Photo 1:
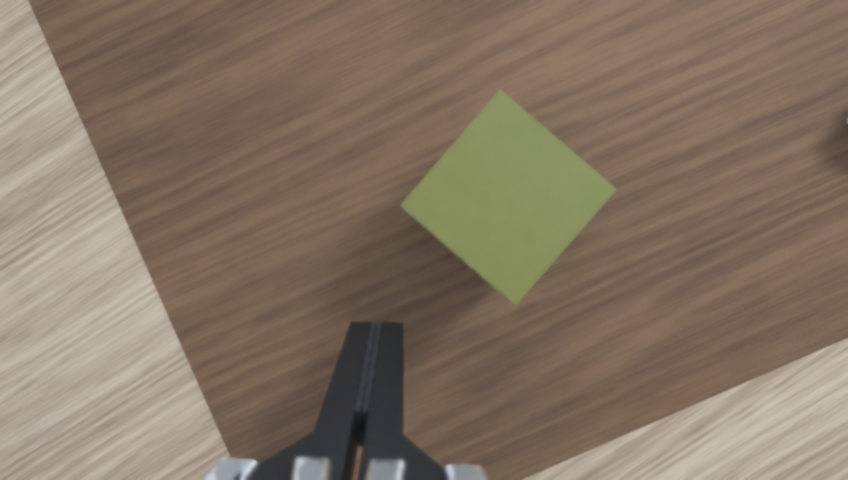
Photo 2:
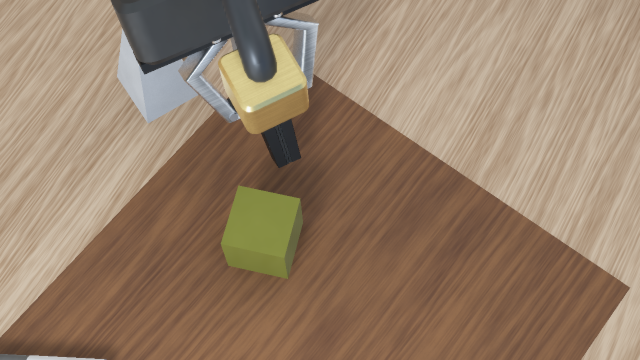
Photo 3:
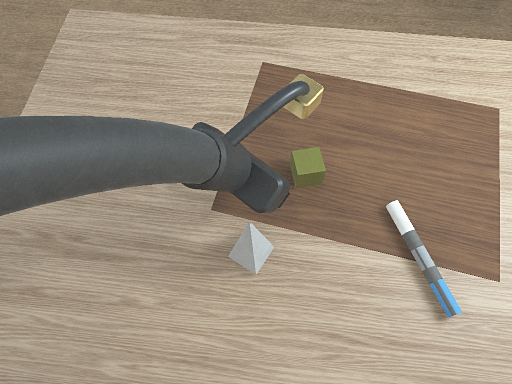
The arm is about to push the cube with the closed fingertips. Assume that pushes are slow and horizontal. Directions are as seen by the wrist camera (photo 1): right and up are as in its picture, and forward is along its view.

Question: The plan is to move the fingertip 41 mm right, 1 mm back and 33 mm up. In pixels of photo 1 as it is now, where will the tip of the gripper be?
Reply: (527, 221)

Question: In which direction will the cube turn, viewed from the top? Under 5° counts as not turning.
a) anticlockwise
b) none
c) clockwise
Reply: a
